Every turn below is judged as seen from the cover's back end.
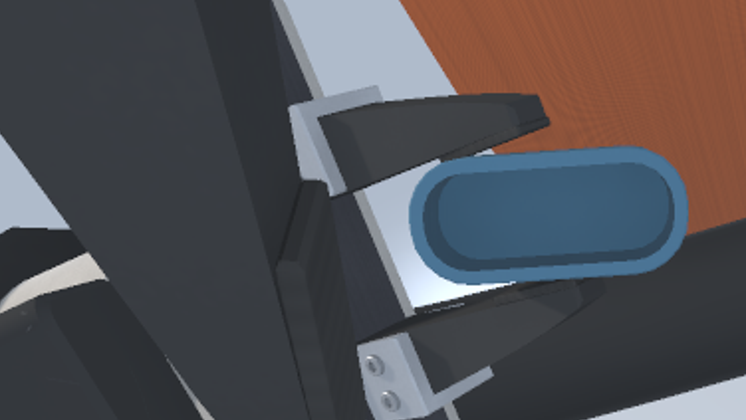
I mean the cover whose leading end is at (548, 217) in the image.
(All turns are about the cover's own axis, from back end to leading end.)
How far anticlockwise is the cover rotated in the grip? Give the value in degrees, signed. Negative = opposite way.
15
